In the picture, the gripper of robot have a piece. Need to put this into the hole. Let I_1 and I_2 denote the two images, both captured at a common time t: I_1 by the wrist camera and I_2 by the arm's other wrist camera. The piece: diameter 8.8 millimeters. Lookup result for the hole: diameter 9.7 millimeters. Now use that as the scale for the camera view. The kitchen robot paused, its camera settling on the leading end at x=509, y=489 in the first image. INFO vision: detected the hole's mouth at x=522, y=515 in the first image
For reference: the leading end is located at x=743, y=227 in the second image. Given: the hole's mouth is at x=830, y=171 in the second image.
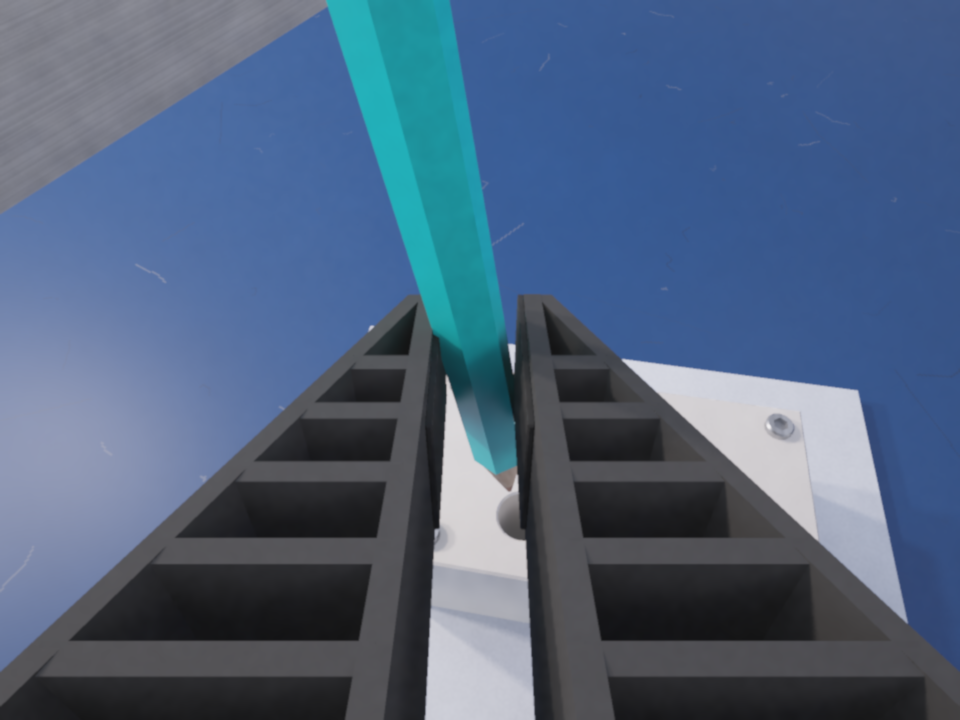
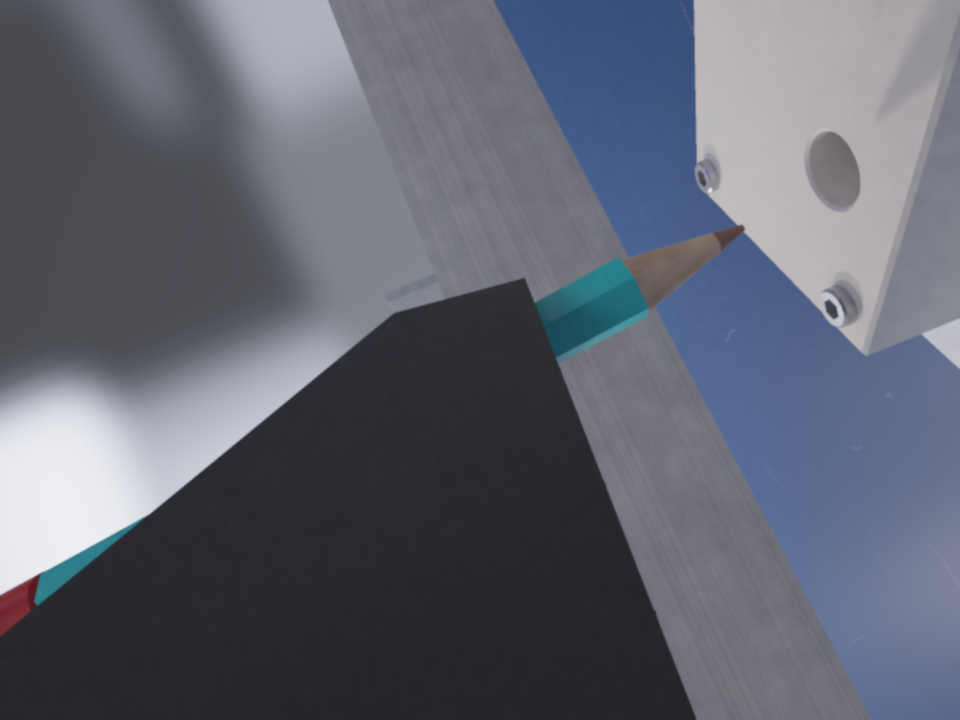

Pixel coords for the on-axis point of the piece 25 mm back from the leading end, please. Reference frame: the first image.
x=492, y=419
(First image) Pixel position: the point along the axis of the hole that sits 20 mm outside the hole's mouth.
x=528, y=469
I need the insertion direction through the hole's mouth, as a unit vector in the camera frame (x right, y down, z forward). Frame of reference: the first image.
[0.01, 0.59, 0.81]
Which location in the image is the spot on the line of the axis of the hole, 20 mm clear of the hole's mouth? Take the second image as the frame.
x=677, y=234
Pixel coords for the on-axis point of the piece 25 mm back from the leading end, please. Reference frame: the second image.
x=566, y=323
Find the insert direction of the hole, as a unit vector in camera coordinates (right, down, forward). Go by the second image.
[0.92, -0.38, -0.03]
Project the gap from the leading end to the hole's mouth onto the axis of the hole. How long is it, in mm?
11.5 mm
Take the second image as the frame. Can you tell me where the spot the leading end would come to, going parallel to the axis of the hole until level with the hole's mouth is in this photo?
x=829, y=192
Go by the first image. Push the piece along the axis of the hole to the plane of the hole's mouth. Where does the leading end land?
x=507, y=514
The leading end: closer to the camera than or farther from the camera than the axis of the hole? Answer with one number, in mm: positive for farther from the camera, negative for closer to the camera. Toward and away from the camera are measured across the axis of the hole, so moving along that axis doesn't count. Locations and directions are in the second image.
1.9
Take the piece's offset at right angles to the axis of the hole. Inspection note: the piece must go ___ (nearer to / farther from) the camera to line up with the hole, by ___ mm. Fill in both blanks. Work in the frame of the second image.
Nearer to, 1.9 mm
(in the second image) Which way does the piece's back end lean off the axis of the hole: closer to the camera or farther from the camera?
Farther
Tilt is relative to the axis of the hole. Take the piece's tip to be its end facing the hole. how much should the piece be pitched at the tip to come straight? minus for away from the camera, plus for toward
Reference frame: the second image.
-4.3°
